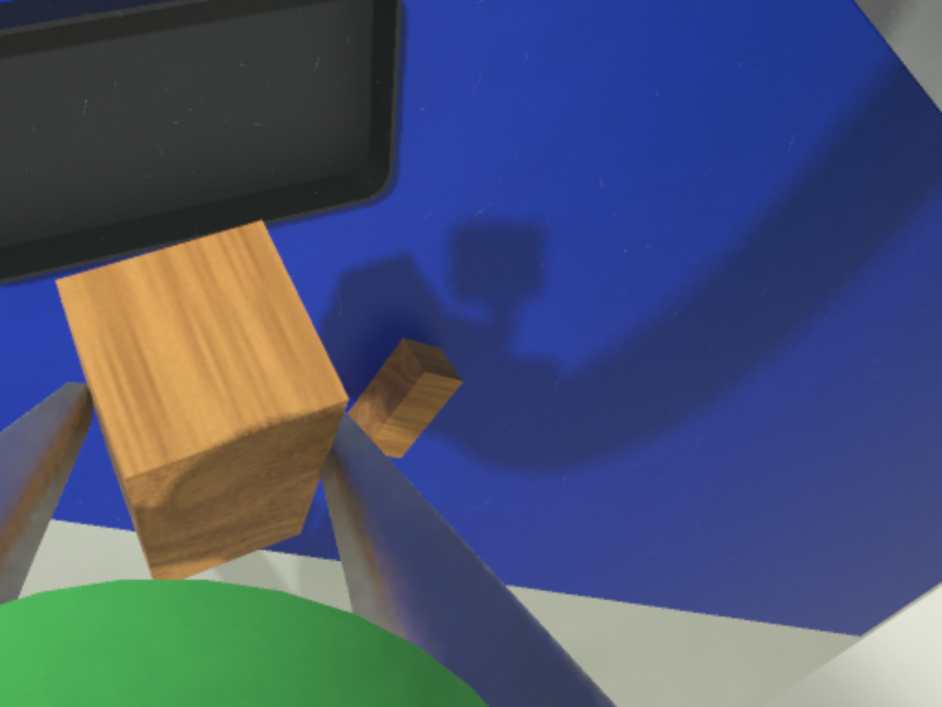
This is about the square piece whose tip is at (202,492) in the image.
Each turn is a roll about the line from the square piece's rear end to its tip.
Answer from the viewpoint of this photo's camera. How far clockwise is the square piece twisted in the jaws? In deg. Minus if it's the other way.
-25
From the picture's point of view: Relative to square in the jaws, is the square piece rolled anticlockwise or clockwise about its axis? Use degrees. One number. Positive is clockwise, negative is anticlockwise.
-25
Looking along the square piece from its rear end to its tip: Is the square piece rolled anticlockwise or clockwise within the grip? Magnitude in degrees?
anticlockwise, 25°
